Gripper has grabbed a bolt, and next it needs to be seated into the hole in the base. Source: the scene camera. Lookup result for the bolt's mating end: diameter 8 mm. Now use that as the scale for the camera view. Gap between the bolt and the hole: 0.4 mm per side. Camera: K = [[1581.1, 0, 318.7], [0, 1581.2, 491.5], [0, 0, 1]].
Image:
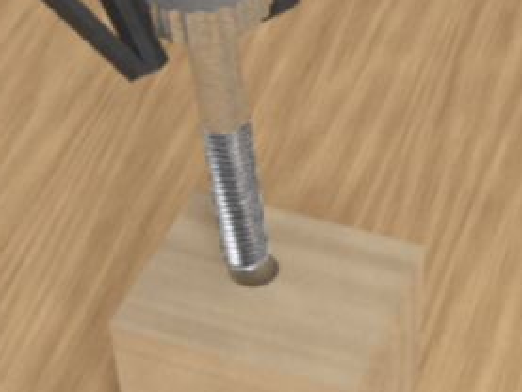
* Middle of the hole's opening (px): (253, 268)
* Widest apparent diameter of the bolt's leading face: 45 px
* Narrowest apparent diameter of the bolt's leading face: 31 px
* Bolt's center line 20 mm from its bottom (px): (231, 164)
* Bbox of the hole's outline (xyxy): [227, 250, 279, 287]
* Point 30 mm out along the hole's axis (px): (244, 129)
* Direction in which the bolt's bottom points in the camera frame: [0.08, 0.60, 0.79]
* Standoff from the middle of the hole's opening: 2.9 mm
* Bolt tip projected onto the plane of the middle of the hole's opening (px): (247, 267)
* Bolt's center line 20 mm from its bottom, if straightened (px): (239, 163)

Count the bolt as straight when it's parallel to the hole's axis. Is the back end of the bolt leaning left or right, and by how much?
Left, 4°

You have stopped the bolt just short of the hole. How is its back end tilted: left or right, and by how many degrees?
Left, 4°
